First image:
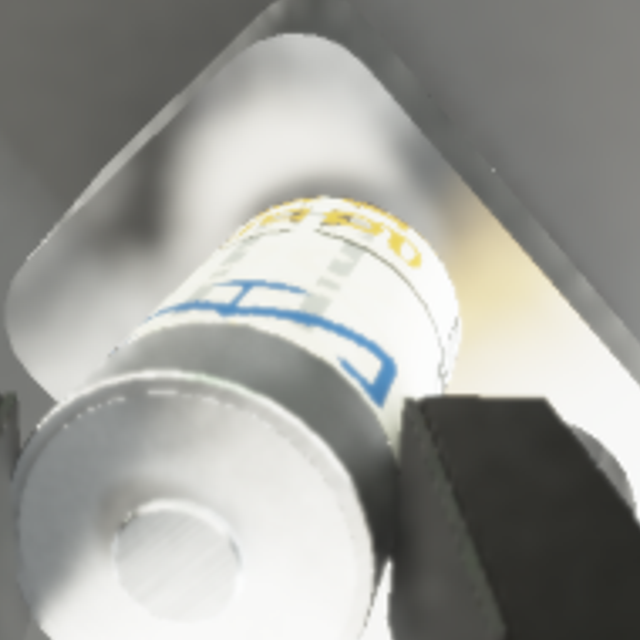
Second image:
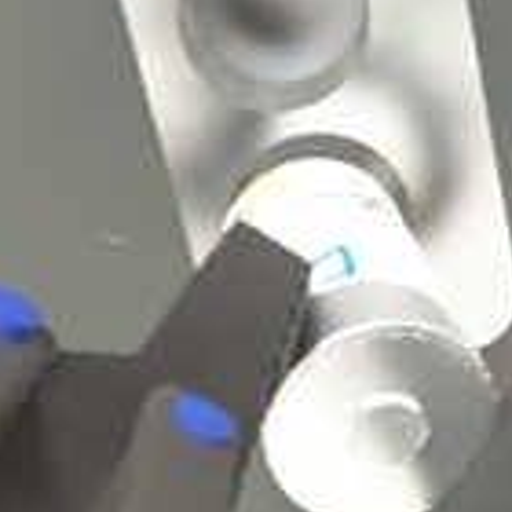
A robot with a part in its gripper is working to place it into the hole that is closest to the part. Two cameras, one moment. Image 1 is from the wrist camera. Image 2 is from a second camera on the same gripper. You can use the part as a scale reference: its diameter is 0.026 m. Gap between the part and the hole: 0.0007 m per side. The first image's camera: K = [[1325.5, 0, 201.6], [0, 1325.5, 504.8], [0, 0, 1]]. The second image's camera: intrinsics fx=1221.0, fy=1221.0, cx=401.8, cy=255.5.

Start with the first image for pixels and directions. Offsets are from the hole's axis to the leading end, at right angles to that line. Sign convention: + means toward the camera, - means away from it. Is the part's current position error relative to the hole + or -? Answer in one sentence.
The error is +.
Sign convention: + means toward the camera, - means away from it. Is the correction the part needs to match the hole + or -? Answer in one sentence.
The correction is -.
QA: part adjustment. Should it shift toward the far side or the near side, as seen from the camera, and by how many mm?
Far side, 2.1 mm
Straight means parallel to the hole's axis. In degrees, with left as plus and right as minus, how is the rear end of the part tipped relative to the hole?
+10°
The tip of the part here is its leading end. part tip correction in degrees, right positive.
-10
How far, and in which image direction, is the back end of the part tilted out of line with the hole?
10° to the left
